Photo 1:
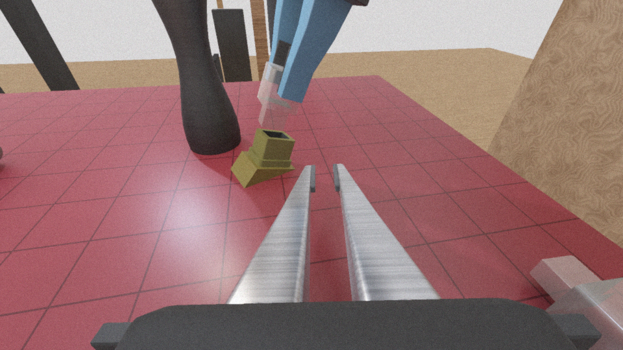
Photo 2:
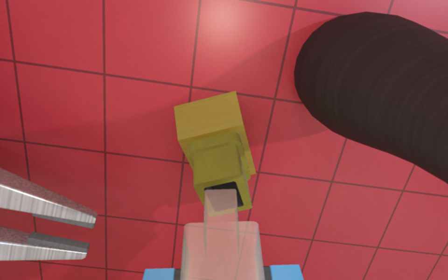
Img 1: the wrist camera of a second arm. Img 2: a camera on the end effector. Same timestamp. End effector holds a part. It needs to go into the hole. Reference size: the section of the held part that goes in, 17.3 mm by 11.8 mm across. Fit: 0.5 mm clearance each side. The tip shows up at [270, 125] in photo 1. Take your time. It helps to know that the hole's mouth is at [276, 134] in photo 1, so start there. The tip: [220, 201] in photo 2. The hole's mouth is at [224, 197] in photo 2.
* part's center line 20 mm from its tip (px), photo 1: [278, 100]
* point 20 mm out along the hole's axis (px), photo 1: [283, 110]
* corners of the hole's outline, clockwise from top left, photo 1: [262, 130], [282, 132], [289, 138], [269, 136]
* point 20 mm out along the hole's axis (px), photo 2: [229, 241]
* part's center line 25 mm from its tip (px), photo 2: [222, 265]
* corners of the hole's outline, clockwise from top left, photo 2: [204, 188], [234, 181], [243, 205], [215, 211]
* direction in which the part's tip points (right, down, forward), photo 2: [-0.03, -0.69, 0.72]
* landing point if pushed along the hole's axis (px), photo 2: [219, 187]
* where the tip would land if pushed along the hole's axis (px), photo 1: [268, 134]
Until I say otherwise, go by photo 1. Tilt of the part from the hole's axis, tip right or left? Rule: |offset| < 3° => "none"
none
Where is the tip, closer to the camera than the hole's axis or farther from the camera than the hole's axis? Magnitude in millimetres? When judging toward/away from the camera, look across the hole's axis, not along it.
closer, 4 mm
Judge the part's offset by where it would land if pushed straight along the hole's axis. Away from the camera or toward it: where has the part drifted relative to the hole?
Toward it
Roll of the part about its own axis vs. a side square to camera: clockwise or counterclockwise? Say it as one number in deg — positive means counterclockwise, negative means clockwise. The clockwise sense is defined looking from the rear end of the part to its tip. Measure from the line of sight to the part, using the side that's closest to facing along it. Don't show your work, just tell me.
19
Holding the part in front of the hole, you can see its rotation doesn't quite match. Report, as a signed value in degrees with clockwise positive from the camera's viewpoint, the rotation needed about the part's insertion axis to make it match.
-13 degrees
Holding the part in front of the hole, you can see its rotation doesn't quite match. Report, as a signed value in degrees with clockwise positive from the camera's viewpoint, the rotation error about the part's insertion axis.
+13 degrees
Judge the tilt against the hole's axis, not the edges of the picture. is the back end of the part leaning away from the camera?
no
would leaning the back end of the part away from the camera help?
yes
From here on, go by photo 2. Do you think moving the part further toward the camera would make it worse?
Yes
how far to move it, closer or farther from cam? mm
farther, 7 mm
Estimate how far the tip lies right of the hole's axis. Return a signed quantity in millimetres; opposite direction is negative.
-2
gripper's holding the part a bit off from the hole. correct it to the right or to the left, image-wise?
to the right
